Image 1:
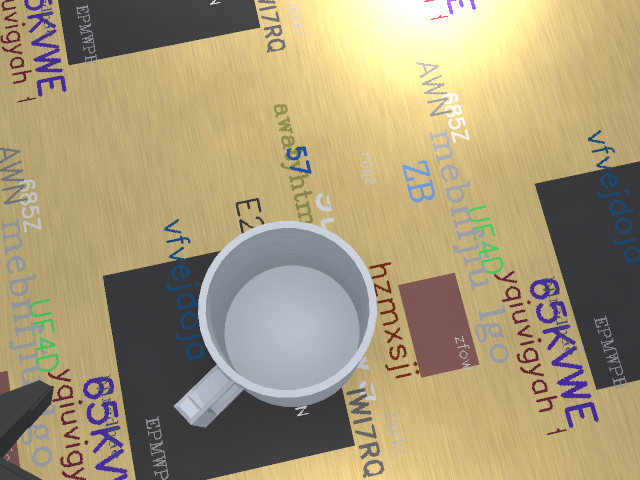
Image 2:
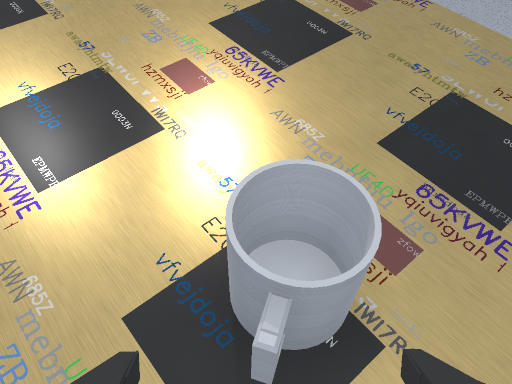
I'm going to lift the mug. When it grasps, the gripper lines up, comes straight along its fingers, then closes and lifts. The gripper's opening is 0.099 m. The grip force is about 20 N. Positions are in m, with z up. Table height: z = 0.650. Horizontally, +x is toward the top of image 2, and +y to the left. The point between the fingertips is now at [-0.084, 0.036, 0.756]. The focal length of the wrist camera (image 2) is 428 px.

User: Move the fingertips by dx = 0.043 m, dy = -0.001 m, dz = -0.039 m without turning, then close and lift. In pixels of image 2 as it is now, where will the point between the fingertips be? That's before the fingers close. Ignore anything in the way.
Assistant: [268, 300]

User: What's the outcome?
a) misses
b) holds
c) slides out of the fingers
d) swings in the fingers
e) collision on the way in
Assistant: b

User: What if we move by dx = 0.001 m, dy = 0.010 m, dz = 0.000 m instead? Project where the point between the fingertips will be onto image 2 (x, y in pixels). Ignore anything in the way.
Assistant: [246, 360]

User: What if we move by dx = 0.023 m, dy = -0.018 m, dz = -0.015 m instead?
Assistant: [309, 321]

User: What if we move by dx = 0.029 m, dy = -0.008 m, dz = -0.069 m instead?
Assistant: [278, 347]

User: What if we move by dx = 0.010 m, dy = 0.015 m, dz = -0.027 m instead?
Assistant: [233, 358]
